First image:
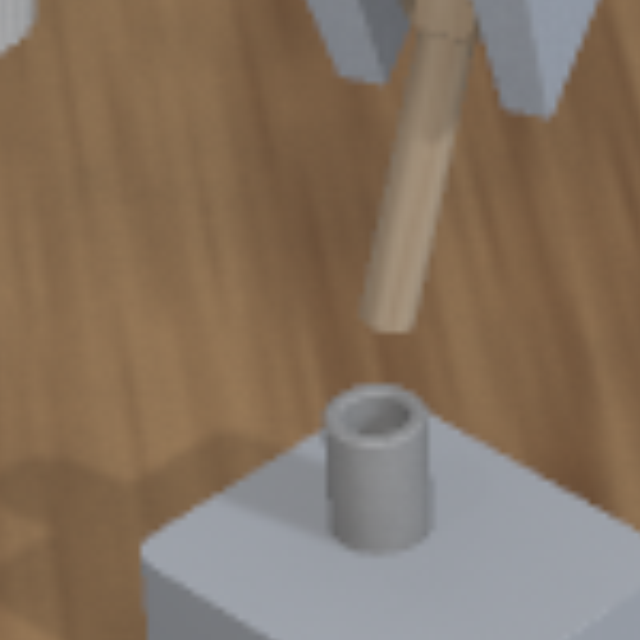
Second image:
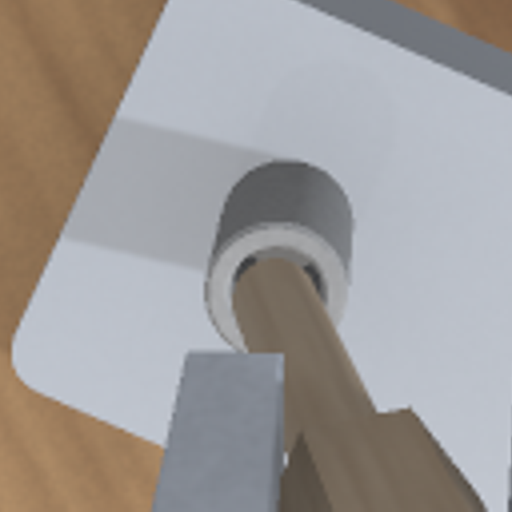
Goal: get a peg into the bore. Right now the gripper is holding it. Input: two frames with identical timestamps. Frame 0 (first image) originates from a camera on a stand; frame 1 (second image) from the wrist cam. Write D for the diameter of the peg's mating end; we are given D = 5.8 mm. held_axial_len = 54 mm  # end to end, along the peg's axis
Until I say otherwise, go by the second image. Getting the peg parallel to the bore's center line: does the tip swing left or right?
Right
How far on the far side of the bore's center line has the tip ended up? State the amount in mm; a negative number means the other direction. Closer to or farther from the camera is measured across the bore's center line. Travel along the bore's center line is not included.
-4
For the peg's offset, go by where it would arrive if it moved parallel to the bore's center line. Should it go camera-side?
No.
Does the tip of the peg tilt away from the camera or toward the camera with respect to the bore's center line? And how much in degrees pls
Away, 6°
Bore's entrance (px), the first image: (375, 412)
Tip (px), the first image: (387, 316)
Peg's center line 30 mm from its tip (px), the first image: (438, 74)
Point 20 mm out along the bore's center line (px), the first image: (366, 254)
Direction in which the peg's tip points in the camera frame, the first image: [-0.22, 0.77, 0.60]
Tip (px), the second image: (273, 299)
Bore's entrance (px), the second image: (275, 293)
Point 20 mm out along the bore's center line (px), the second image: (257, 411)
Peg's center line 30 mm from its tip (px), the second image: (343, 459)
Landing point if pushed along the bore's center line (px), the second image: (281, 247)
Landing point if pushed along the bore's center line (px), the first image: (391, 394)
